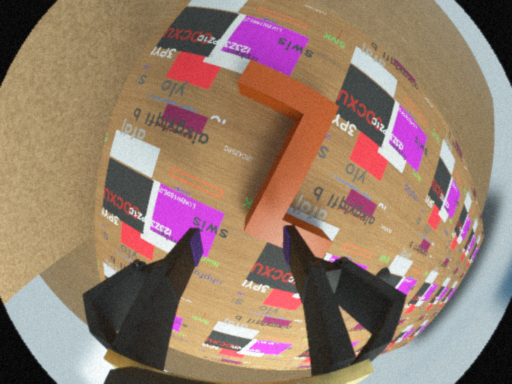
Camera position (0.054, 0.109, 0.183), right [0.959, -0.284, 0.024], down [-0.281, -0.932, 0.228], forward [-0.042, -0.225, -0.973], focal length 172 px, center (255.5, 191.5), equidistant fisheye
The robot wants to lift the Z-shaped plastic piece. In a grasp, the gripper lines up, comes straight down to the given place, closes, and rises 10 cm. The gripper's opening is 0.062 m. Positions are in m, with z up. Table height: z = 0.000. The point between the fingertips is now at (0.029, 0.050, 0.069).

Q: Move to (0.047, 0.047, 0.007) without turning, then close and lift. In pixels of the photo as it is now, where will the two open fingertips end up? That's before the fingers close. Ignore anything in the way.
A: (233, 211) and (290, 208)

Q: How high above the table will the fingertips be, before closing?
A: 0.007 m

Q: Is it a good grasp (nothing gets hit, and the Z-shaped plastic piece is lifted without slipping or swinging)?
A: No
